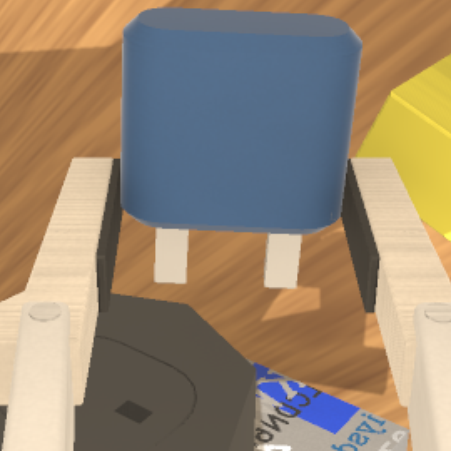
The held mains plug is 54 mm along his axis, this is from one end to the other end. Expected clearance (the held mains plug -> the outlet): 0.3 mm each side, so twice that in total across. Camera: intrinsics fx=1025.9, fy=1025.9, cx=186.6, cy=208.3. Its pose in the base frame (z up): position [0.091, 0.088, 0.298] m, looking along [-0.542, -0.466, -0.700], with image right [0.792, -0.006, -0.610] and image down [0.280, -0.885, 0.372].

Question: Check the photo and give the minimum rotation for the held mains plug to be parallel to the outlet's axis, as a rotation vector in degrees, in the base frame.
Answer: [2, 0, 2]
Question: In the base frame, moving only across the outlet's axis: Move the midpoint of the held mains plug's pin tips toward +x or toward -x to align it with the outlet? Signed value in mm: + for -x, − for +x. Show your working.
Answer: Move to the right ≈ -27.5 mm, along [0.77, 0.00, -0.64]
Move further from the camera ≈ -0.1 mm, along [-0.64, 0.00, -0.77]
x: -27.5 × 0.77 + -0.1 × -0.64 = -21.1 mm
So: 21.1
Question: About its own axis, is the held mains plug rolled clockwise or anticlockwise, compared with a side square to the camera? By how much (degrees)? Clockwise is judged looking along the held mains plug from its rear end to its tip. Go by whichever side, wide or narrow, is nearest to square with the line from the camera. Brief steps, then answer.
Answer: Across its tip, its midline runs from (154, 278) to (295, 284)
Square to the camera, that would run from (154, 276) to (295, 287)
So it's rolled about 3° anticlockwise
So: 3° anticlockwise
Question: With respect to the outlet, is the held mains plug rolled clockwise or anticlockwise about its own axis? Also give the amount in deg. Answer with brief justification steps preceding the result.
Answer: Across its tip, its midline runs from (154, 278) to (295, 284)
Matched to the outlet, that would run from (169, 257) to (283, 307)
So it's rolled about 37° anticlockwise
So: 37° anticlockwise
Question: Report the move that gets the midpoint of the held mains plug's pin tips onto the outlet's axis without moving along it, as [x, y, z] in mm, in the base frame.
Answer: [-21.1, 0.0, 17.7]
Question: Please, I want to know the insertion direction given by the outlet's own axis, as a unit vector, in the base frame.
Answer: [0.00, -1.00, 0.00]
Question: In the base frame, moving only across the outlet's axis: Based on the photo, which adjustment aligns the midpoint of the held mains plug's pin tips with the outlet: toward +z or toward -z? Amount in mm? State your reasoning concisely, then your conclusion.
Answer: Move to the right ≈ -27.5 mm, along [0.77, 0.00, -0.64]
Move further from the camera ≈ -0.1 mm, along [-0.64, 0.00, -0.77]
z: -27.5 × -0.64 + -0.1 × -0.77 = 17.7 mm
So: 17.7 mm +z
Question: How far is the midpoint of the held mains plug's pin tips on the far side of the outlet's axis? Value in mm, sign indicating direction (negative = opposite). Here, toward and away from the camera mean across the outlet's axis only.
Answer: 0.1
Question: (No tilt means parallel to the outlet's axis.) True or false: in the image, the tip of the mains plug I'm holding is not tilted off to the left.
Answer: False
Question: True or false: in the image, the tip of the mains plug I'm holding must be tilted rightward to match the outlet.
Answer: True
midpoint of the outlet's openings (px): (94, 391)
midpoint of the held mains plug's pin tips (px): (224, 281)
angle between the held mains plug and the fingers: 90°
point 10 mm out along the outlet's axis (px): (91, 353)
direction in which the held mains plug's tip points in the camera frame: [-0.04, 0.88, 0.47]
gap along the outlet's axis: 26.5 mm
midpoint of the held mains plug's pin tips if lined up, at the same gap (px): (87, 285)
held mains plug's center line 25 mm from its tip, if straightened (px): (226, 169)
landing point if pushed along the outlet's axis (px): (223, 387)
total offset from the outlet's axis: 27.5 mm
